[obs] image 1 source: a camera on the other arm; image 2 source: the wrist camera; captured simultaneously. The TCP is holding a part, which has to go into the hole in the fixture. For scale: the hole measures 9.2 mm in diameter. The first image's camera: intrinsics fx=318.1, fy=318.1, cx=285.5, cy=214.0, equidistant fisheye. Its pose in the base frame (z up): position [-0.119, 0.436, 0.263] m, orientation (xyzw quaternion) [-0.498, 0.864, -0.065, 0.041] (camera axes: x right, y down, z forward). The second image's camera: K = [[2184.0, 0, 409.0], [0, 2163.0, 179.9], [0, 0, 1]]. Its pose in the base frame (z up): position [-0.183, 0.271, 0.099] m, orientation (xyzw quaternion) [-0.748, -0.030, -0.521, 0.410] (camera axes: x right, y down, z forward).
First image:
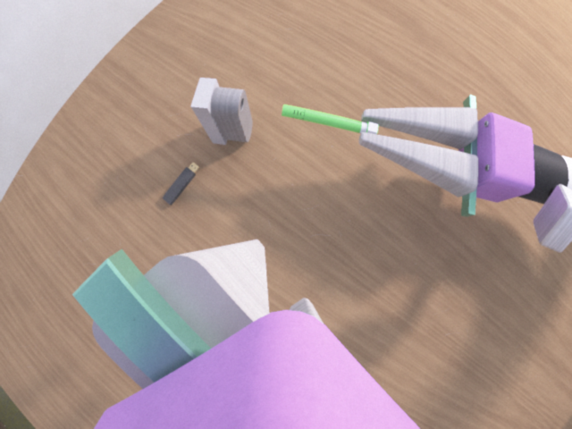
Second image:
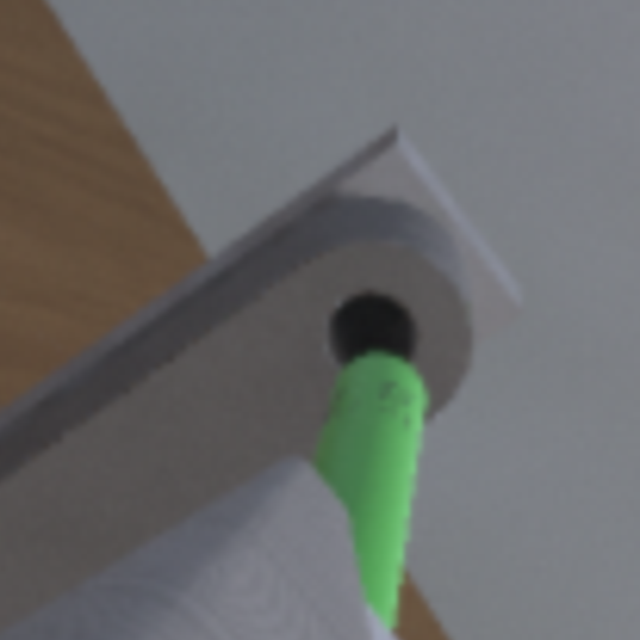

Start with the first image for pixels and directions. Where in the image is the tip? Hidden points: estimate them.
(282, 110)

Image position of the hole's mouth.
(242, 104)

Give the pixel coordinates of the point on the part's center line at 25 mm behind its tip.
(317, 117)

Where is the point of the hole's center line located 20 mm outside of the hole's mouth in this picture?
(269, 108)

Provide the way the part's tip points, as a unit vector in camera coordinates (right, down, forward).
[-0.98, -0.21, 0.00]

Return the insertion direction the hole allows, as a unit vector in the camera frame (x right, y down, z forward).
[-0.98, -0.17, 0.03]

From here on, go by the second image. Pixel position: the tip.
(379, 398)

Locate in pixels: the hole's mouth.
(369, 336)

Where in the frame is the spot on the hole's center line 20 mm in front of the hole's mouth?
(366, 393)

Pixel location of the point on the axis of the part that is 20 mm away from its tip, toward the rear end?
(363, 469)

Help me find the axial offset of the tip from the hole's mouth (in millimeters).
30.1

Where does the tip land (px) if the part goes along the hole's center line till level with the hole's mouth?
(382, 312)

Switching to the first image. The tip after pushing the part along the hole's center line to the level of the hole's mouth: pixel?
(241, 104)

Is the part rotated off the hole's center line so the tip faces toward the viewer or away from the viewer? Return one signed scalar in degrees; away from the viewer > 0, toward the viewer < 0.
-1.0

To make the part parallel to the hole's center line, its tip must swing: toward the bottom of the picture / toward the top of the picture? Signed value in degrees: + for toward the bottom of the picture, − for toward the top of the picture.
2.6

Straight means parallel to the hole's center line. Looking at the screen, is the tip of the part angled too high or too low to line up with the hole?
Too high

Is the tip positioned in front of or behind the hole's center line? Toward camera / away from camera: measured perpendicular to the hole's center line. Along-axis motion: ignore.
In front

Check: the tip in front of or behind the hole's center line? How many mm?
3.0 mm in front
